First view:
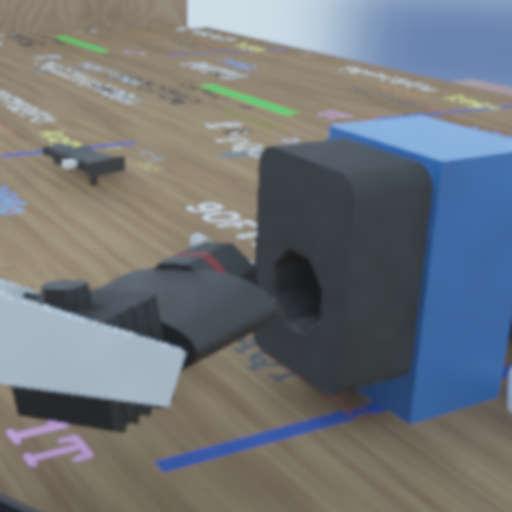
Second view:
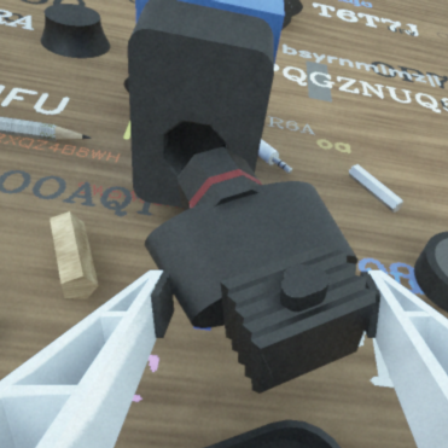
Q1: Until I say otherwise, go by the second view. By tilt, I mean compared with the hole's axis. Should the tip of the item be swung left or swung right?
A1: It should be swung right.
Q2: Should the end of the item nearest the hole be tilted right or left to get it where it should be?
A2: right
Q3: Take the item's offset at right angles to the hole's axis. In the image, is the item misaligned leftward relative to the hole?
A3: No
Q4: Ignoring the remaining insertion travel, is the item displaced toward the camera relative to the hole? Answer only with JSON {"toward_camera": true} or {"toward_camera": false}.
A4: {"toward_camera": true}
